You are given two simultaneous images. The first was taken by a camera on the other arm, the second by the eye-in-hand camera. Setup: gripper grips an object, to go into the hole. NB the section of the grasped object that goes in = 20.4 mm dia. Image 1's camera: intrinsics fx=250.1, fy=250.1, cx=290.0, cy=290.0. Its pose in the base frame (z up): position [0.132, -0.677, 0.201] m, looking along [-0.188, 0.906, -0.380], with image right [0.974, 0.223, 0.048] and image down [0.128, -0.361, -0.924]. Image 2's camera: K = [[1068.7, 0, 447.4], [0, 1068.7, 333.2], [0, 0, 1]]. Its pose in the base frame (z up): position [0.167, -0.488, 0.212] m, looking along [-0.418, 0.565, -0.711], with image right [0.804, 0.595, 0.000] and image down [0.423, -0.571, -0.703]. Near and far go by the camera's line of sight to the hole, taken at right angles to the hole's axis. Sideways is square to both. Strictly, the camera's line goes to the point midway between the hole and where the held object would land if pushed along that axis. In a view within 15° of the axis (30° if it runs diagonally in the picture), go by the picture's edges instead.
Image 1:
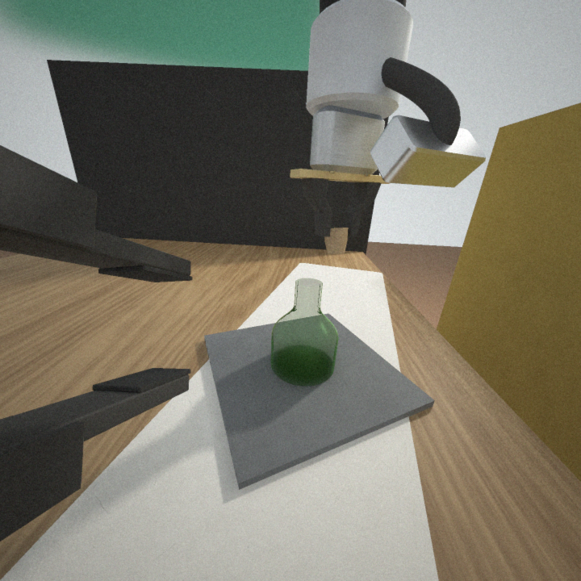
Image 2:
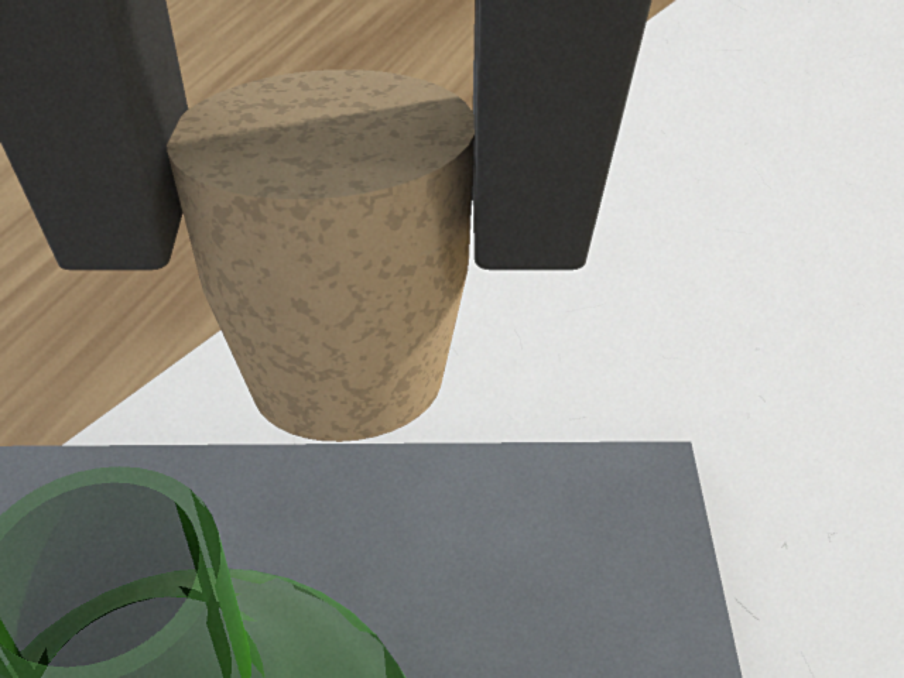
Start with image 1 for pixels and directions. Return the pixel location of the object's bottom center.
(335, 252)
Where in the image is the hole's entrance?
(309, 282)
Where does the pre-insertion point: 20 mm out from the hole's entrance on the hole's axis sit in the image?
(310, 261)
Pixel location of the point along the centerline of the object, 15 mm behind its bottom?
(335, 236)
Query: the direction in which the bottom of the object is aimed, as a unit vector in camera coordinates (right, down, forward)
[0.05, 0.97, 0.24]
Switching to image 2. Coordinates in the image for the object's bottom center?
(347, 379)
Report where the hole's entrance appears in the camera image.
(91, 568)
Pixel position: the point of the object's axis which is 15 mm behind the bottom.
(331, 219)
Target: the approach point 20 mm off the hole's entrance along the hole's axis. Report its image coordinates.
(36, 440)
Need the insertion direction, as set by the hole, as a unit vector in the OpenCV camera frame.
[0.00, 0.70, 0.71]
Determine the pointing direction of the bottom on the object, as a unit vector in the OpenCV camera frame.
[0.02, 0.82, 0.58]
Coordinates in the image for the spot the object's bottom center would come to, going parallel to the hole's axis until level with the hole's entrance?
(364, 553)
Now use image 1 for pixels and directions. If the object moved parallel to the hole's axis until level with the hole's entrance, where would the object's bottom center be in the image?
(332, 279)
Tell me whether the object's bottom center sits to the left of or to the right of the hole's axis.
Right
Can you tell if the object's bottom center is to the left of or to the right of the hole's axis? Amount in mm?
21.8 mm right
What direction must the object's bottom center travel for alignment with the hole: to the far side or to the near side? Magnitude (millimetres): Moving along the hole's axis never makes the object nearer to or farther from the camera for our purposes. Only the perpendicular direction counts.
15.7 mm to the near side
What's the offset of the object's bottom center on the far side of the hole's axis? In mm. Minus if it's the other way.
+15.7
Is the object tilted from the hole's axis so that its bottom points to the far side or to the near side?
Near side
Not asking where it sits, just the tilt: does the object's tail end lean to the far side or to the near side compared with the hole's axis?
Far side
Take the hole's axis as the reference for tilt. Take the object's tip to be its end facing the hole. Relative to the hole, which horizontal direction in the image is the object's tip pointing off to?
Right
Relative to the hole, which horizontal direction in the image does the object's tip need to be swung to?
Left
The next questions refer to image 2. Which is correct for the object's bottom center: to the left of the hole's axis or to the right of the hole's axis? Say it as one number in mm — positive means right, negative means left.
+25.7
